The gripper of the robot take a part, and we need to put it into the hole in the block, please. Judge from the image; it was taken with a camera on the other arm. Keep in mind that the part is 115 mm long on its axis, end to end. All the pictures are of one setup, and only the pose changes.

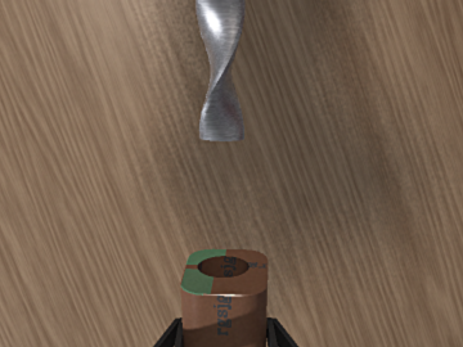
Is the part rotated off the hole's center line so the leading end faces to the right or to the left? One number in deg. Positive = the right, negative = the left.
0.0
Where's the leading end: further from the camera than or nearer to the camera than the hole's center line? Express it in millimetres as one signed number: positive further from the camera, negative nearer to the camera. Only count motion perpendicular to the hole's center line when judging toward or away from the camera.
0.0
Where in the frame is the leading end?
(221, 138)
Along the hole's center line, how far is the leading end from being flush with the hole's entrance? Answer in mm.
35.2 mm

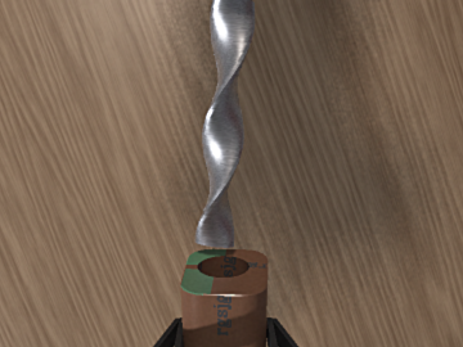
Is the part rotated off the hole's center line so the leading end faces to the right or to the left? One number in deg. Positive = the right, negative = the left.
-5.5
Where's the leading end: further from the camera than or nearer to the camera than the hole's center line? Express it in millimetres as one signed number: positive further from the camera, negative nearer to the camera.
+8.0
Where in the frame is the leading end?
(214, 244)
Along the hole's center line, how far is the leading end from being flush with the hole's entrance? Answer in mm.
3.4 mm

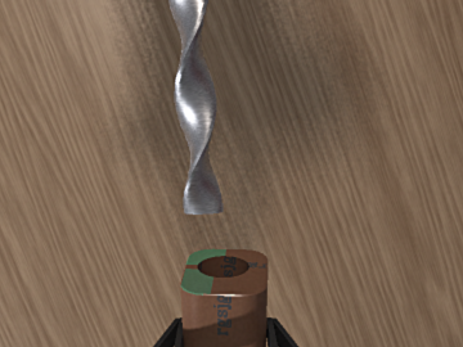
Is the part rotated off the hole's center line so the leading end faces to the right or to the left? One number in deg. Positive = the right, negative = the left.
+2.6
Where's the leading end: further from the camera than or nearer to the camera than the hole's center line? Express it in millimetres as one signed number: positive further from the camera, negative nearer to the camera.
+12.3
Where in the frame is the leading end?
(203, 212)
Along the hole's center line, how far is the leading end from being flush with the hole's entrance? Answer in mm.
11.5 mm

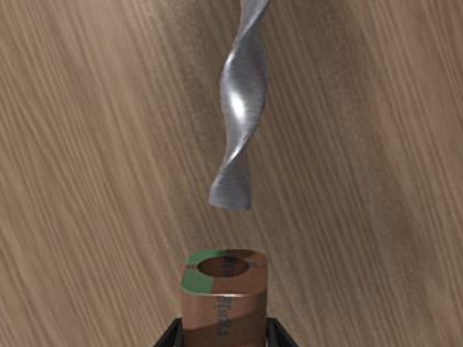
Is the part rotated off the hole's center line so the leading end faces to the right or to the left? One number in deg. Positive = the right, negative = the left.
-6.7
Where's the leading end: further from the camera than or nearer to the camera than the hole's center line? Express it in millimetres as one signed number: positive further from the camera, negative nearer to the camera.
-3.2
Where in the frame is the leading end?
(229, 205)
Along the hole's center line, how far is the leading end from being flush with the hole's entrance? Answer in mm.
18.9 mm

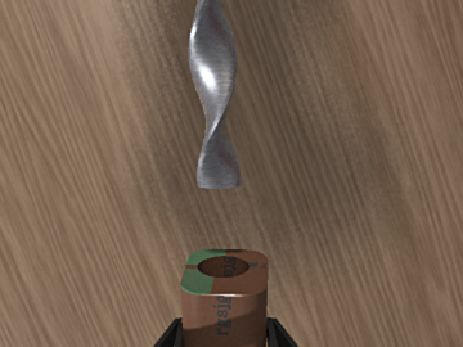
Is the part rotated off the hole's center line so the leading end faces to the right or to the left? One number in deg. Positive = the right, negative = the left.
+2.1
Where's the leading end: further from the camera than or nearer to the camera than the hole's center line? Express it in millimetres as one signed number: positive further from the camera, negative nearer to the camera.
-2.7
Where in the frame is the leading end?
(219, 185)
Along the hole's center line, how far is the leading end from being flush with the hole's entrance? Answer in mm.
24.0 mm

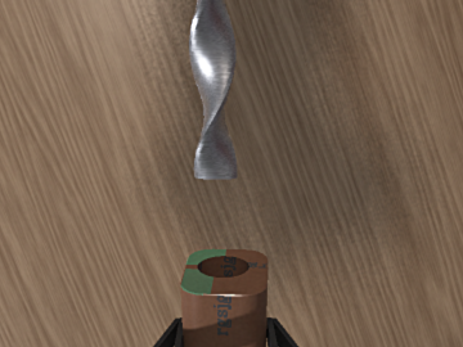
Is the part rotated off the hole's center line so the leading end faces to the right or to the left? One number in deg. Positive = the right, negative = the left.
+0.6
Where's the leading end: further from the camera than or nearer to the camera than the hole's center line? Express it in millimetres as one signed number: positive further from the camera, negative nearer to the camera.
+1.0
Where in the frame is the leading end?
(215, 177)
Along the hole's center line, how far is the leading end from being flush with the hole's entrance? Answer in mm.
25.1 mm

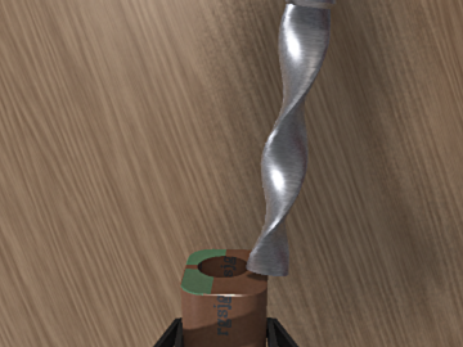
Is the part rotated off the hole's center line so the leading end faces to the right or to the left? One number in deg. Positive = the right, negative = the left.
-6.8
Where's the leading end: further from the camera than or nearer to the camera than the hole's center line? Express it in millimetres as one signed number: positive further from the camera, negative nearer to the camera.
-8.3
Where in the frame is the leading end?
(267, 271)
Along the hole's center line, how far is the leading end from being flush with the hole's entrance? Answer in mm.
2.5 mm

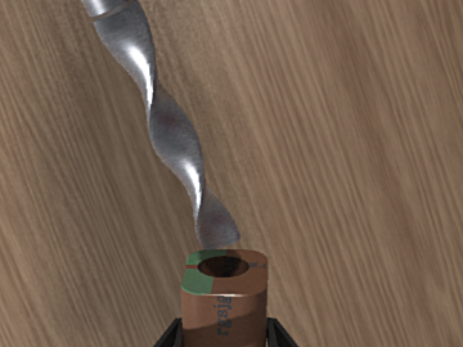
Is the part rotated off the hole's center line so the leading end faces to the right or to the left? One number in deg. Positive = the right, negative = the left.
+20.9
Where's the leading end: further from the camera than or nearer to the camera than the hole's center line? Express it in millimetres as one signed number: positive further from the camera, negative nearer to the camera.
+1.6
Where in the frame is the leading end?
(221, 242)
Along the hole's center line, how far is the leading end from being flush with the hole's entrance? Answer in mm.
6.5 mm
